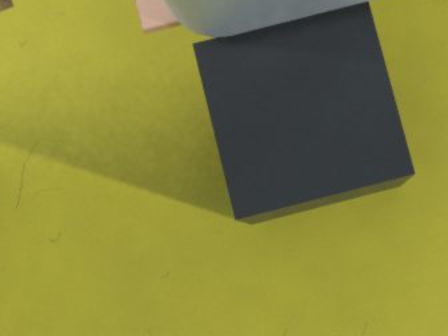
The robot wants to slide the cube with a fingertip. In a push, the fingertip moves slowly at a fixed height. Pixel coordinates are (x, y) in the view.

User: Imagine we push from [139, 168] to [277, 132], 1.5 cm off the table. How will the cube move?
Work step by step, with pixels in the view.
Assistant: In the view, it goes mostly right.
The center of mass is at [305, 121]. Projected to the push's height, it's at [306, 126].
The push's line passes through the center of mass.
Pushing right, through the center of mass, slides it with almost no turn.
Answer: It slides along with almost no turn.
